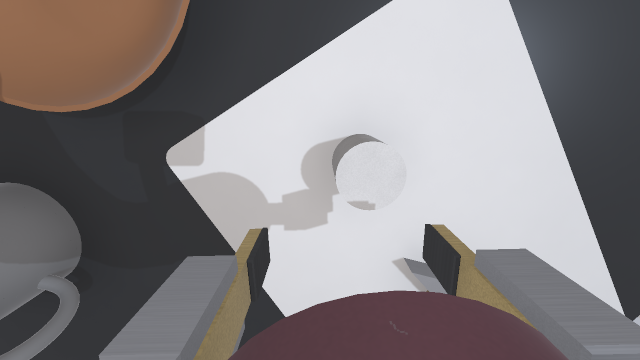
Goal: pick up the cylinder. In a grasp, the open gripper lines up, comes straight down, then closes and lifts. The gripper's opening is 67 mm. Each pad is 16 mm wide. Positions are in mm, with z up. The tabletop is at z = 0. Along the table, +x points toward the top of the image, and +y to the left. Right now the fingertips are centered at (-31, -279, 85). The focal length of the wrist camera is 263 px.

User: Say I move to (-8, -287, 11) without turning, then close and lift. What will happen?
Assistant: It's held firmly, and lifts cleanly.

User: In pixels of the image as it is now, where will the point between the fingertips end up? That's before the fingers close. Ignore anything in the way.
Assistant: (348, 159)

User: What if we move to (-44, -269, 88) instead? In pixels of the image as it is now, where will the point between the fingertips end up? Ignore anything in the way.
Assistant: (323, 271)

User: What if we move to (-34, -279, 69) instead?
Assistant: (342, 232)
